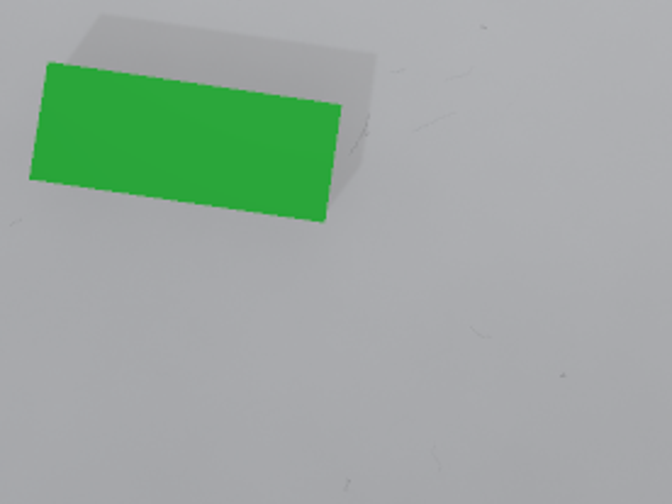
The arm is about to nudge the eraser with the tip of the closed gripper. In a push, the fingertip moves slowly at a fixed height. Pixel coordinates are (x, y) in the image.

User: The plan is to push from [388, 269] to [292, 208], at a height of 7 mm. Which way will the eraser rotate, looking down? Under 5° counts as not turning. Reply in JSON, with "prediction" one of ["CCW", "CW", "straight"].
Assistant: {"prediction": "straight"}
